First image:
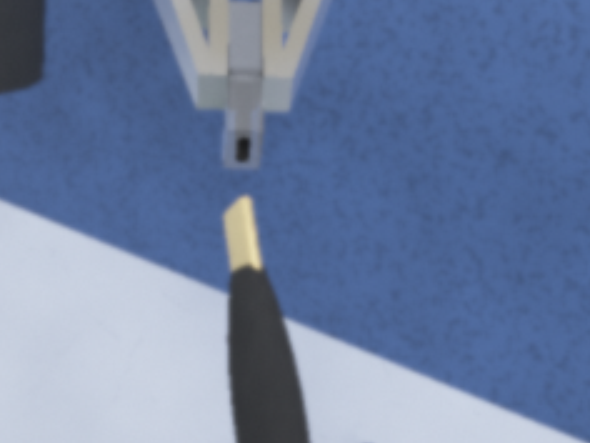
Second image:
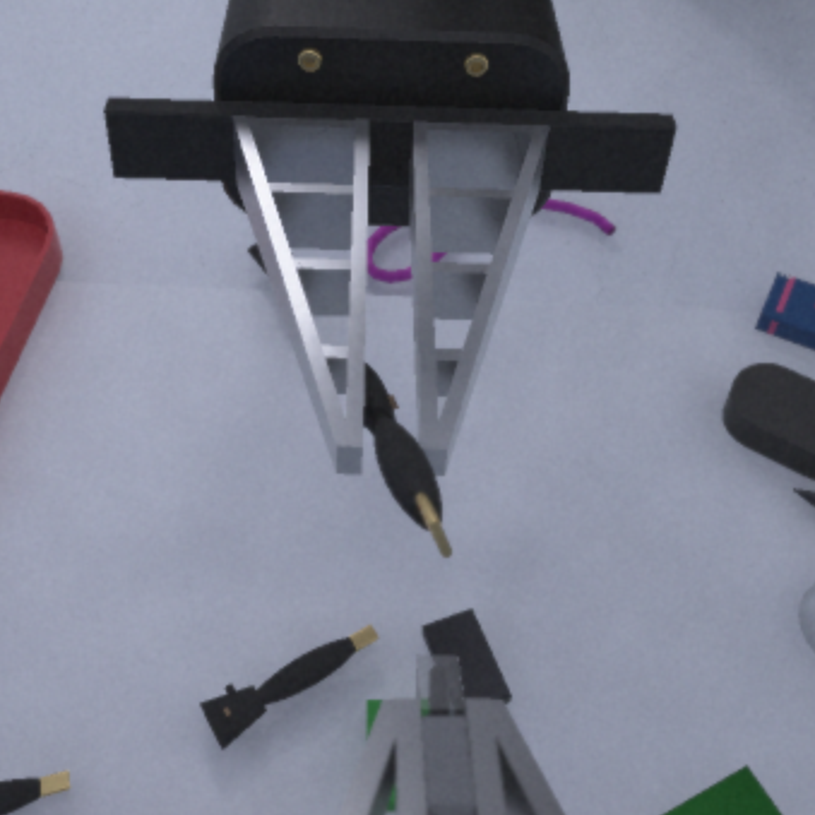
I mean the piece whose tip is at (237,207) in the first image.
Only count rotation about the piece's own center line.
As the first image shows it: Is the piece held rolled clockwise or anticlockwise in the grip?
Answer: clockwise
